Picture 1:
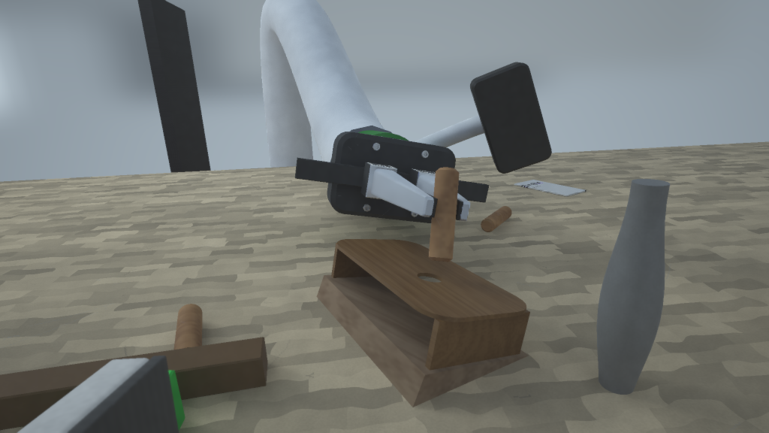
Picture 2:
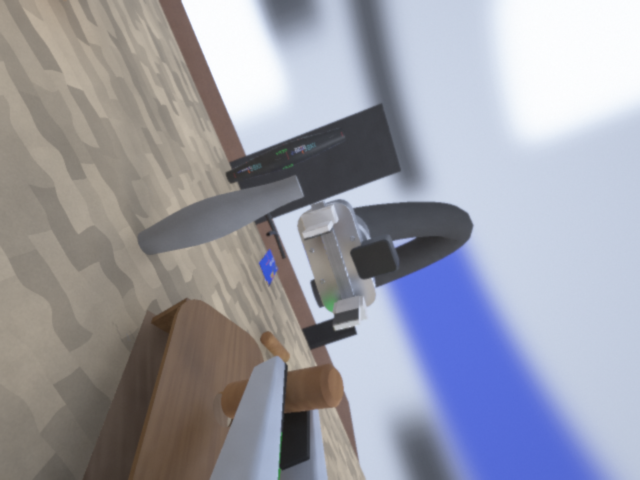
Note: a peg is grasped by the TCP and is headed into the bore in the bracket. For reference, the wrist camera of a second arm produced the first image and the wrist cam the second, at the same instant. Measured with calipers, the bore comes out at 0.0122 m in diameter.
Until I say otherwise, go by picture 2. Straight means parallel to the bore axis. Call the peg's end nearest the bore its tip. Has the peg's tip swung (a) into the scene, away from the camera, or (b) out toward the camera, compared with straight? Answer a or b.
a
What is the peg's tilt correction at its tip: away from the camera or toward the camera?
The tip needs 13.4° toward the camera.
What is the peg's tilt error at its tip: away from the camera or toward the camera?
The tip is off by 13.4° away from the camera.
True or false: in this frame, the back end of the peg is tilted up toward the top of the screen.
False
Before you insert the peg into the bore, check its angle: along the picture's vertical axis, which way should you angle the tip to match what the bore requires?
Down
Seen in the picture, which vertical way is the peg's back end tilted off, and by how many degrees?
Down, 11.0°
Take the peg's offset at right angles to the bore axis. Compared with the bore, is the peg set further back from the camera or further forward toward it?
Further forward
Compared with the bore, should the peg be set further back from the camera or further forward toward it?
Further back
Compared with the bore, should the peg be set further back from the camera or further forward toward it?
Further back
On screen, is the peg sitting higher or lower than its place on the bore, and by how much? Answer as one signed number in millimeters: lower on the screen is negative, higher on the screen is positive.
+1.8 mm
